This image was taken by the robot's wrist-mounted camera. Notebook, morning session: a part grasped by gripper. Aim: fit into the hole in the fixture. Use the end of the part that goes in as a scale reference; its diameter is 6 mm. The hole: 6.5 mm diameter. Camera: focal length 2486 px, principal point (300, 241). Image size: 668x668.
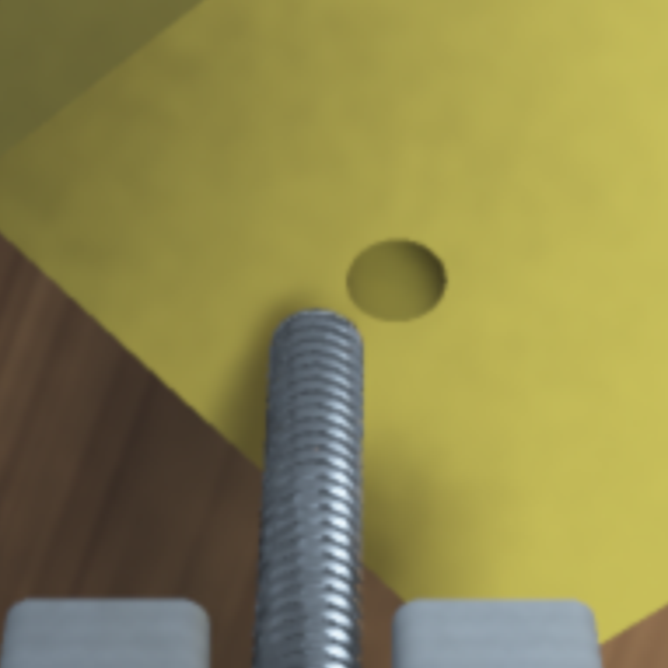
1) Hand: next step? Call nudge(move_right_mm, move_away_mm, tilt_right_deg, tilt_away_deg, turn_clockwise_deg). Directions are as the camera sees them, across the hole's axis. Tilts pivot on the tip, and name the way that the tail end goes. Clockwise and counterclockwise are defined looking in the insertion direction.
nudge(5.2, -1.2, 1, -1, 0)
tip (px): (317, 343)
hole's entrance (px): (396, 281)
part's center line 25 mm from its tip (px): (308, 620)
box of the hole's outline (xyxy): [346, 239, 446, 322]
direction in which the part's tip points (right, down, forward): [0.02, -0.57, 0.82]
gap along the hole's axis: 4.9 mm
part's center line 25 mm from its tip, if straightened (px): (319, 612)
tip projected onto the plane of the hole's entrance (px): (316, 298)
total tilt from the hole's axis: 2°
